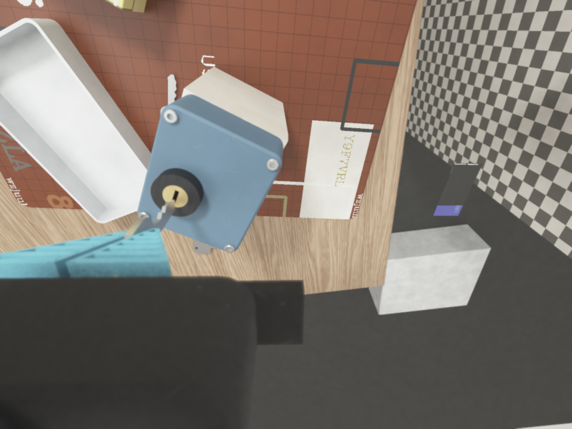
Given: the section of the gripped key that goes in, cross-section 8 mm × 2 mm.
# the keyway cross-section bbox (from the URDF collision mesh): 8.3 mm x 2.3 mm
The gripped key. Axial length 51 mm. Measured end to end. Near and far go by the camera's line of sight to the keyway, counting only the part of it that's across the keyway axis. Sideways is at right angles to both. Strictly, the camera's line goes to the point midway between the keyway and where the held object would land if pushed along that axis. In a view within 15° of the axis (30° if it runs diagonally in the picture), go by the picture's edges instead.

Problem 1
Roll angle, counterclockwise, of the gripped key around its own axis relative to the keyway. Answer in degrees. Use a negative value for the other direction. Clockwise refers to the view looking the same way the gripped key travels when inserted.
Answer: +27

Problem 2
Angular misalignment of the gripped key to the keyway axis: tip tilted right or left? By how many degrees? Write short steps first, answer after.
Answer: Tip at (173, 201)
20 mm back along its center line: (159, 221)
If it were straight, that would be at (158, 221)
The difference has a component of 0.7 px right
At about 2.15 px/mm, that's 0.7 / 2.15 = 0.3 mm
Its rear end leans asin(0.3 / 20) = 1° that way, so its tip points left
Answer: 1° left

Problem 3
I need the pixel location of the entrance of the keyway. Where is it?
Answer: (175, 196)

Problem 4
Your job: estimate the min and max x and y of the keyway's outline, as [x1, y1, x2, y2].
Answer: [171, 189, 179, 203]

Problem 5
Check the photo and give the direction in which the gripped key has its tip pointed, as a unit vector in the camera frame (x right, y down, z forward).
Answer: [-0.02, -0.53, 0.85]

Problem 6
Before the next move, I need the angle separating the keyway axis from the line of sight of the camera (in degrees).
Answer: 36

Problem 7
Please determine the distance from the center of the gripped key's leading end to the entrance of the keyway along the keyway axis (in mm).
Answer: 2.3

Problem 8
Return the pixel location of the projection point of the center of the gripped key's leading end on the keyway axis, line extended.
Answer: (173, 198)

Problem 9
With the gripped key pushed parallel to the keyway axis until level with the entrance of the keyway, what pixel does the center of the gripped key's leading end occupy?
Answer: (174, 199)
